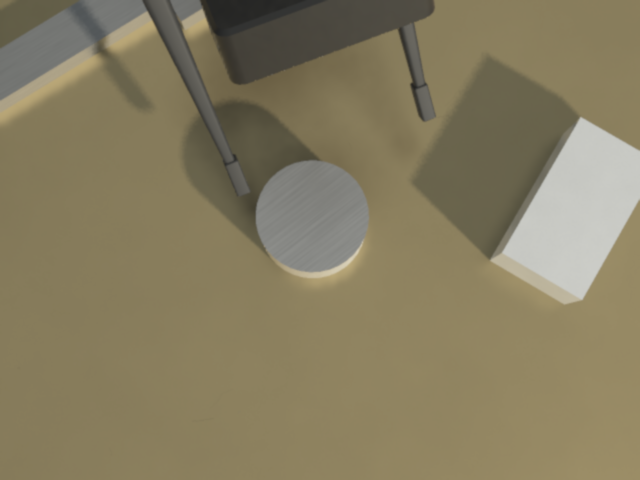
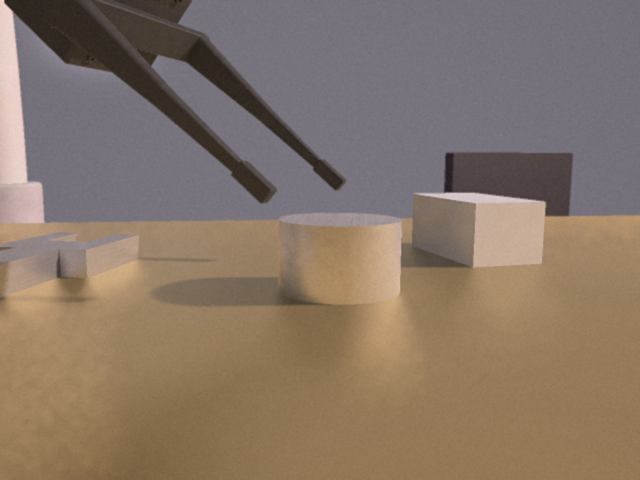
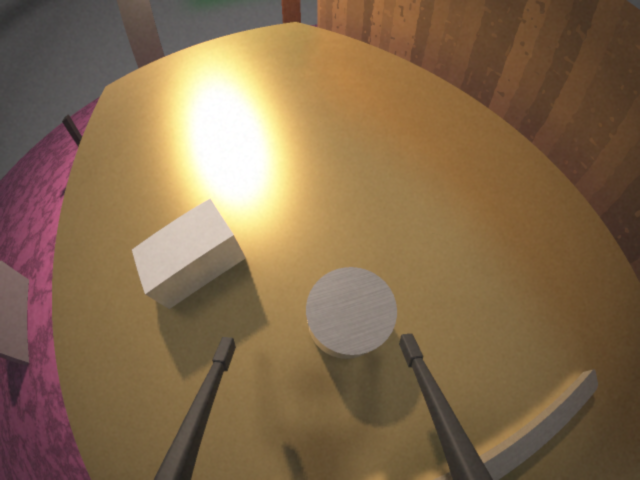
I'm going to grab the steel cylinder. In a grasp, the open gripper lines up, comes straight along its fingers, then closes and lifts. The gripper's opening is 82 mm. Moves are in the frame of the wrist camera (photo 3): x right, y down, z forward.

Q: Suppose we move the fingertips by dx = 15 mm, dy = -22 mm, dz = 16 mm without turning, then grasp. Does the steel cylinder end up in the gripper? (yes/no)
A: no
